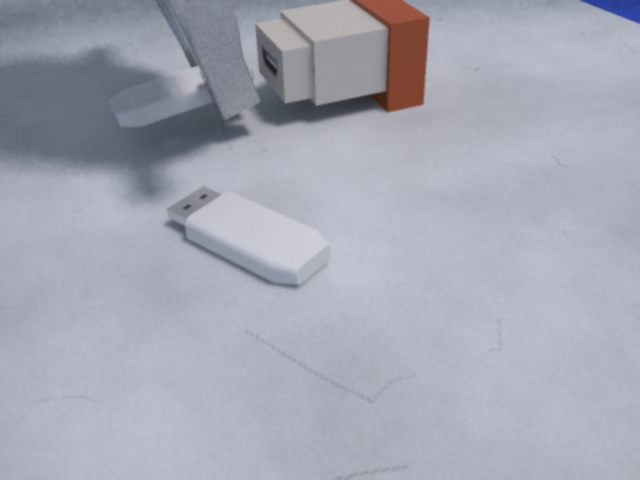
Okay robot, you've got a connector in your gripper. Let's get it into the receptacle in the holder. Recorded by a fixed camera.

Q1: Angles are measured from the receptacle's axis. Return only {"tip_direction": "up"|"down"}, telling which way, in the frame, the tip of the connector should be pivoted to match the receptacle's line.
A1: {"tip_direction": "down"}
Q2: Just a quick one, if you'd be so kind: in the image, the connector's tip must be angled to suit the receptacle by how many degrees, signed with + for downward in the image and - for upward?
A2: +7°
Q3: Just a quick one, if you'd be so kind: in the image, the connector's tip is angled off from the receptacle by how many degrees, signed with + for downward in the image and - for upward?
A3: -7°
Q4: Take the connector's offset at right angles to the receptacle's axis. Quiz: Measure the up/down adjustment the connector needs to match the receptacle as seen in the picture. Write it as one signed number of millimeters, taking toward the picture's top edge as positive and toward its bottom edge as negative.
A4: +1.0 mm
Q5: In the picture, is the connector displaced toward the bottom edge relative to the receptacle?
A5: Yes
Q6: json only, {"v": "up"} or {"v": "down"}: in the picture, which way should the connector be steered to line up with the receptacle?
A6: {"v": "up"}
